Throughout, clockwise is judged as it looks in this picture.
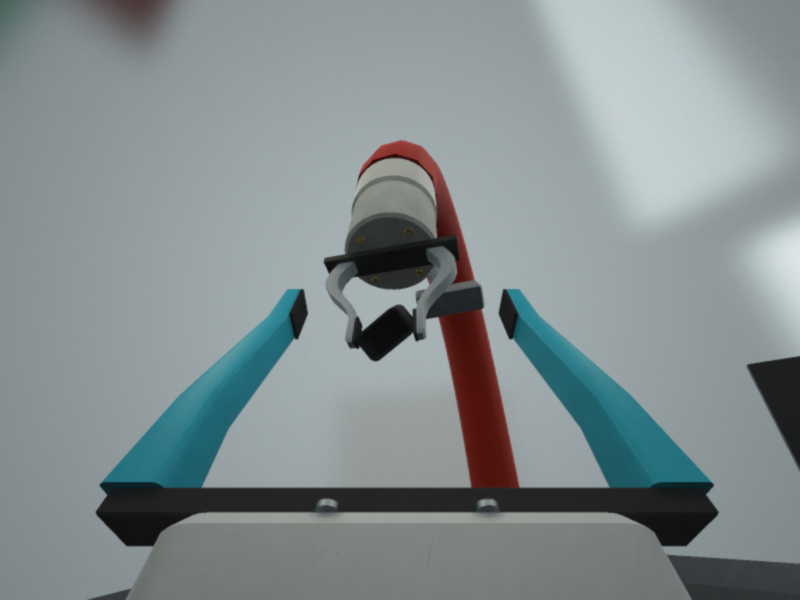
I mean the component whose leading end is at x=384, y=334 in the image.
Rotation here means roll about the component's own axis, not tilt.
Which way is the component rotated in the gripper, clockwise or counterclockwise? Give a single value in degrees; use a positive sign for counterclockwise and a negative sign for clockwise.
31
